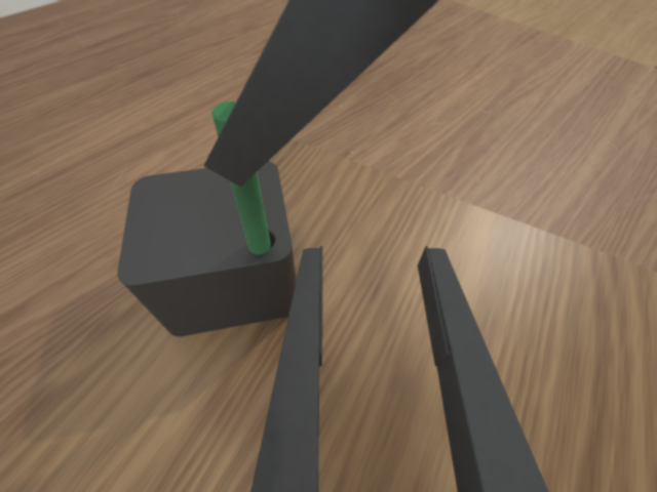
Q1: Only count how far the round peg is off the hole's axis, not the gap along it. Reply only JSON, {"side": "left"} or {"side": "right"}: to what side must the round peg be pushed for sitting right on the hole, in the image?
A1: {"side": "right"}
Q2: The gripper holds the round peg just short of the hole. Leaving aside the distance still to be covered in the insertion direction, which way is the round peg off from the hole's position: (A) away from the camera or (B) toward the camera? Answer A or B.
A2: B
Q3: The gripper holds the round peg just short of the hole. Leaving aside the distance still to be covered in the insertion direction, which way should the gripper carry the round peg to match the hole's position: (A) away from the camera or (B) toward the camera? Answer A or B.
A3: A
